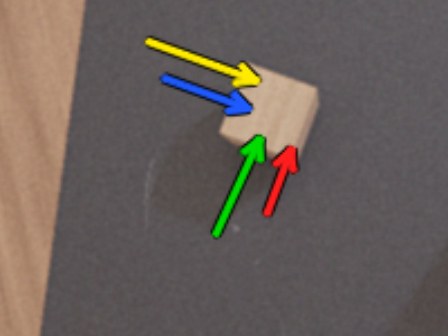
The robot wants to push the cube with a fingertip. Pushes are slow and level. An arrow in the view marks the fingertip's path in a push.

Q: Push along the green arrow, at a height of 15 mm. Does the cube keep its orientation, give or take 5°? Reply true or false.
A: true
